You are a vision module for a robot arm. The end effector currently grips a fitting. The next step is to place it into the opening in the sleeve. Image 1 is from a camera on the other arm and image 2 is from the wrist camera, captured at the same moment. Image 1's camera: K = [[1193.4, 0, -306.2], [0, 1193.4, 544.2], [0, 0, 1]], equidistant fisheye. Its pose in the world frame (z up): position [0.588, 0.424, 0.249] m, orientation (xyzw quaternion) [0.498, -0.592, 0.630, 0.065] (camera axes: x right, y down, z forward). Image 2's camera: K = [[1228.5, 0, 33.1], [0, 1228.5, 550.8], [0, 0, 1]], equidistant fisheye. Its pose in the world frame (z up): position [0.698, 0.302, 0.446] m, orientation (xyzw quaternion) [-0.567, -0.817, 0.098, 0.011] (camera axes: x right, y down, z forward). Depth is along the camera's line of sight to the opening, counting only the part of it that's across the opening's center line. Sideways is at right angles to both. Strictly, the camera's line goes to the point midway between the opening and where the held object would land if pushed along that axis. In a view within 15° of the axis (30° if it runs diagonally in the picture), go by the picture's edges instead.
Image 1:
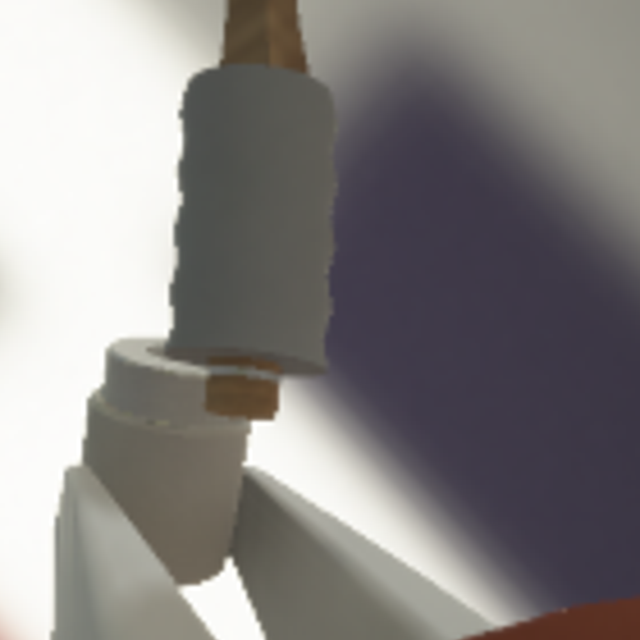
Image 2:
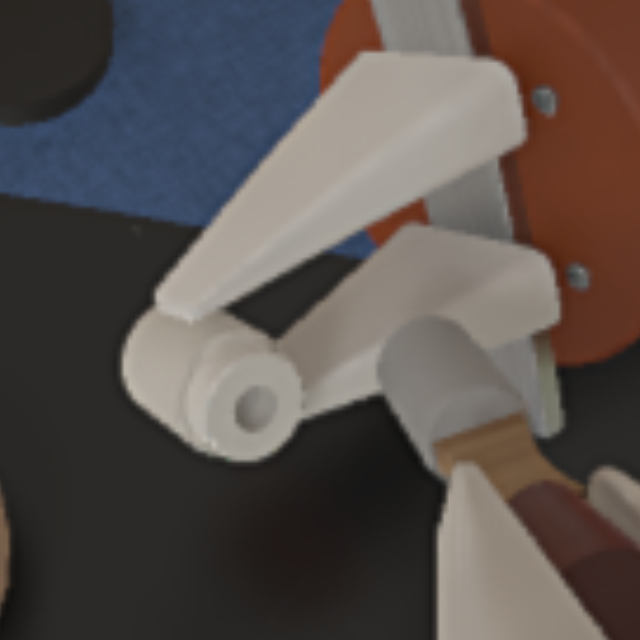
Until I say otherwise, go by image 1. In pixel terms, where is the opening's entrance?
(177, 354)

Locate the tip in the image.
(240, 414)

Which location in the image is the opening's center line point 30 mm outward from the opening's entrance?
(202, 92)

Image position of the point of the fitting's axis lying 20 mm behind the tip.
(255, 205)

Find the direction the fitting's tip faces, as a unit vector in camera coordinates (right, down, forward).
[-0.12, 0.99, 0.06]

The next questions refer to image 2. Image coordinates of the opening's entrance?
(256, 408)

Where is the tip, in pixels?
(419, 354)

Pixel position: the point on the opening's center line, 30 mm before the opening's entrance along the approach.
(376, 491)

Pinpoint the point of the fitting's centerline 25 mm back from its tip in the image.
(467, 420)

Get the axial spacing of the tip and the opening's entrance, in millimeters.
1.9

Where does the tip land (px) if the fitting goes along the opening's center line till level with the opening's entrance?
(412, 350)

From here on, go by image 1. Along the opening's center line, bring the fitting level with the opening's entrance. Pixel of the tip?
(237, 433)

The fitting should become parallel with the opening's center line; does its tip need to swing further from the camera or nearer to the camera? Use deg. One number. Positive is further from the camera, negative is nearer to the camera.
22

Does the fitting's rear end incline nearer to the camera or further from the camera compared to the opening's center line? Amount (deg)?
22° further

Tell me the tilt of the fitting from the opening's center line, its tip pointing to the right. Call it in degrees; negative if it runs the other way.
3

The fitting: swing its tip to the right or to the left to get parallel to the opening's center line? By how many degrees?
3° left

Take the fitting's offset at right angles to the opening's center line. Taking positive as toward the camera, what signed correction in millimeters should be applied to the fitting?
-27.1 mm

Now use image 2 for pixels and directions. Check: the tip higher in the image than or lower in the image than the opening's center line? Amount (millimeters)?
19.2 mm higher
